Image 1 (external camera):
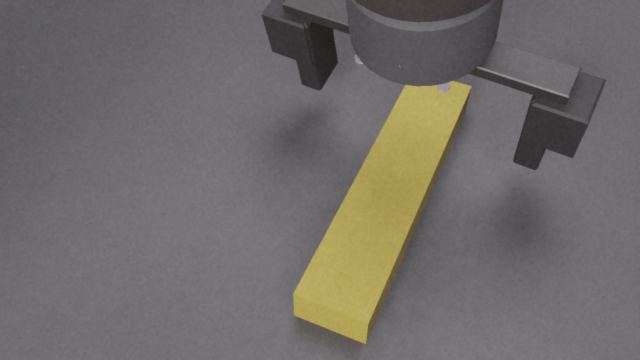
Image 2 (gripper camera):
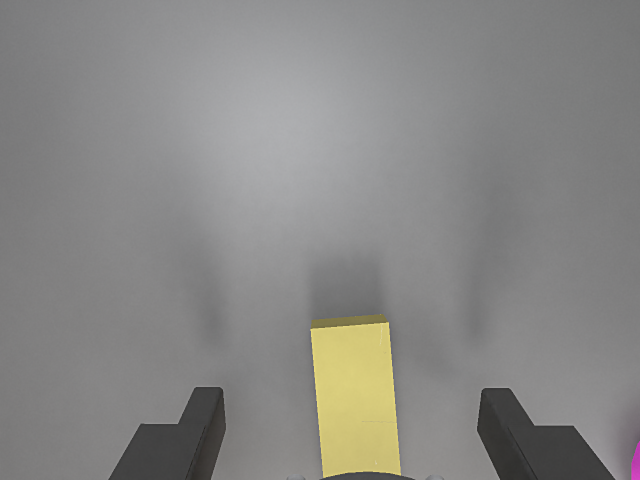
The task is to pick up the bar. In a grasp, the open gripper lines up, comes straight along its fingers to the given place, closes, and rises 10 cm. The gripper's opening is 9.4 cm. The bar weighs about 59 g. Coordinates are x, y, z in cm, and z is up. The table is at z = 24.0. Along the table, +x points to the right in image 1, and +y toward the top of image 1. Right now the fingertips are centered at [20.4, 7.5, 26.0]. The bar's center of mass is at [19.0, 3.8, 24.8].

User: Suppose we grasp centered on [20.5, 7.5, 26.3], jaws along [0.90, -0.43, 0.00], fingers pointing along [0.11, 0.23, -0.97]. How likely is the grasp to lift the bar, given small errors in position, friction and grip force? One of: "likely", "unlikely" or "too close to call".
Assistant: unlikely
